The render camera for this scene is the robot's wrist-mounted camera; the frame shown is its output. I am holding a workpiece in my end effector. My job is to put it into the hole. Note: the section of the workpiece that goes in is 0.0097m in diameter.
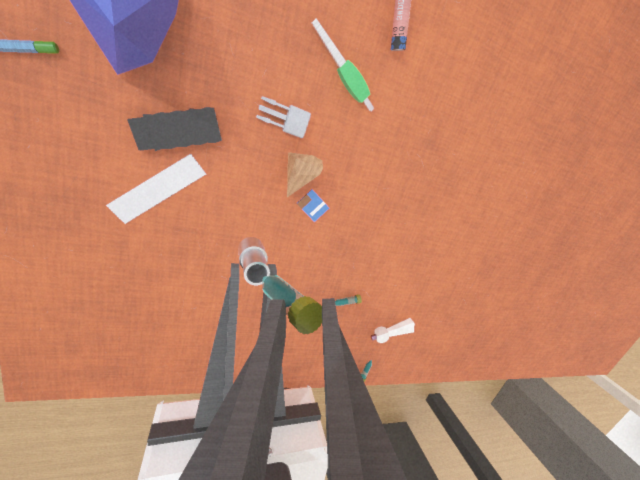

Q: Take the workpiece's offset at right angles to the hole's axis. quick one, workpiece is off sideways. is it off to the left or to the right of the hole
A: to the right

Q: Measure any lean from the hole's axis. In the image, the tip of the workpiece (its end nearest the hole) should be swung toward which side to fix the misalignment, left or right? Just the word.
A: right
